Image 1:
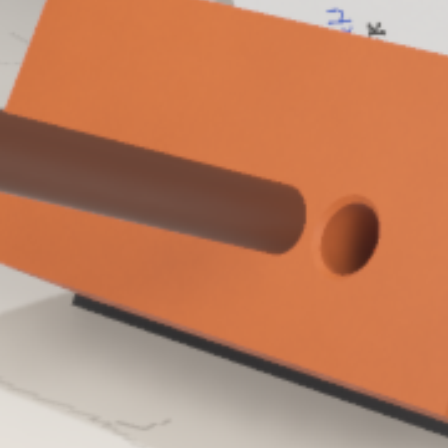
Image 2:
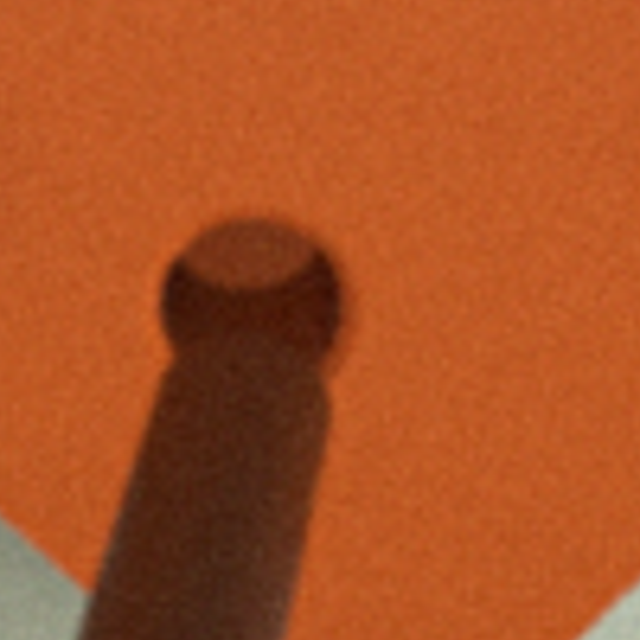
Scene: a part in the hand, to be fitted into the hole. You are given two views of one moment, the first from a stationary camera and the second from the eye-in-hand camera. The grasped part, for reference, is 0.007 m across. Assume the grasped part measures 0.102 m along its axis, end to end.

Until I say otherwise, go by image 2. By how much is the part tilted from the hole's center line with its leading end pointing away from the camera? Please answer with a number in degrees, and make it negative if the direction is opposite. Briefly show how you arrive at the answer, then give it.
If it were straight, the part would be seen about 18° from end-on
It's seen about 23° from end-on
Its back end leans 23 - 18 = 5° away from the camera, so its leading end points toward the camera
Answer: -5

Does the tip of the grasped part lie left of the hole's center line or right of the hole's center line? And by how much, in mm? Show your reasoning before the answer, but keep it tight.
Leading end at (242, 413), hole at (250, 312)
Gap along the axis ≈ 10.0 mm
Pushed straight in, it lands at (240, 338)
Its miss has a component of 11.1 px left
Scale that way ≈ 24.27 px/mm
Offset = 11.1 / 24.27 = 0.5 mm
Answer: left, 0.5 mm

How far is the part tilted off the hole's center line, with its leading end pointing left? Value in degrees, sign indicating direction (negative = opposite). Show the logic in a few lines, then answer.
Leading end at (242, 413)
10 mm back along its center line: (215, 515)
If it were straight, that would be at (245, 497)
The difference has a component of 31.0 px left
At about 27.18 px/mm, that's 31.0 / 27.18 = 1.1 mm
Its back end leans asin(1.1 / 10) = 6° that way, so its leading end points right
Answer: -6

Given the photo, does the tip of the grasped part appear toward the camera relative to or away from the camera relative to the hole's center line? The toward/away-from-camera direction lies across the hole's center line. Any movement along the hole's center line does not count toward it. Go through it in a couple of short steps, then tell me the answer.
Image 2: leading end at (242, 413), hole at (250, 312)
Image 1: leading end at (280, 219), hole at (345, 237)
Let g be the gap along the axis, d the offset away from image 2's camera, and s the offset to the right in image 2
s ≈ -0.5 mm
In image 2 it looks 3.9 mm out along the axis: 0.28 g + 0.96 d = 3.9
In image 1 it looks 6.5 mm out along the axis: 0.69 g - 0.57 d - 0.45 s = 6.5
Solving: g = 10.0 mm, d = 1.1 mm
Answer: away
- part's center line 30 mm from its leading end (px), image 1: (45, 162)
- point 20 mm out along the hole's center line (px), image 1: (213, 177)
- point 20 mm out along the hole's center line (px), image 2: (257, 468)
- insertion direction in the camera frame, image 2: [0.00, -0.38, 0.92]
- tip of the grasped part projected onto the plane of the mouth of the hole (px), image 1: (345, 248)
